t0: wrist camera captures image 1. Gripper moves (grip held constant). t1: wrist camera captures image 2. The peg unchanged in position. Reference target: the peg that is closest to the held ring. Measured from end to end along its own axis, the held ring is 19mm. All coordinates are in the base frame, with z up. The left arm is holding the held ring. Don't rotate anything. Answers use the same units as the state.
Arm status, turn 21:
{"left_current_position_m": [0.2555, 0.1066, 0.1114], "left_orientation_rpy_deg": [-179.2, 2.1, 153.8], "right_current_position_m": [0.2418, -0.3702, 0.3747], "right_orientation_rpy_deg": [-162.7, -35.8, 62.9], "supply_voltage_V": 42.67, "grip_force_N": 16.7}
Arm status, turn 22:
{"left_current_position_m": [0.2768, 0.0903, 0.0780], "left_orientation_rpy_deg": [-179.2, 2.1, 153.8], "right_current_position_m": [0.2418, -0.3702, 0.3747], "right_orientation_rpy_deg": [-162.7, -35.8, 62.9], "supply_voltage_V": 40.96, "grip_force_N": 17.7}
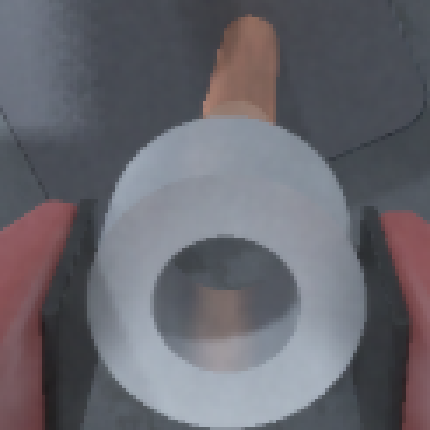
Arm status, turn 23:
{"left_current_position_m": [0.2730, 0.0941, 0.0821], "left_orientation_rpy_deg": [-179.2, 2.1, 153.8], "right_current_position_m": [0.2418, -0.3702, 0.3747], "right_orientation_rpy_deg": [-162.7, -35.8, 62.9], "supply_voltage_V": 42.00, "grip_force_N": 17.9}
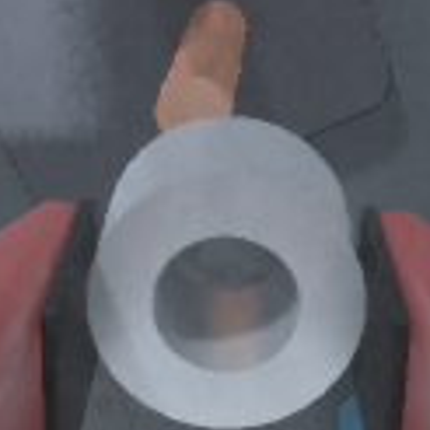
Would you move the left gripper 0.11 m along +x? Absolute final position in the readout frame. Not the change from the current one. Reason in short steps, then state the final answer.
Now at [0.2730, 0.0941, 0.0821]
Move by [0.1100, 0.0000, 0.0000]
x: 0.2730 + 0.1100 = 0.3830
y: 0.0941 + 0.0000 = 0.0941
z: 0.0821 + 0.0000 = 0.0821
Answer: [0.3830, 0.0941, 0.0821]
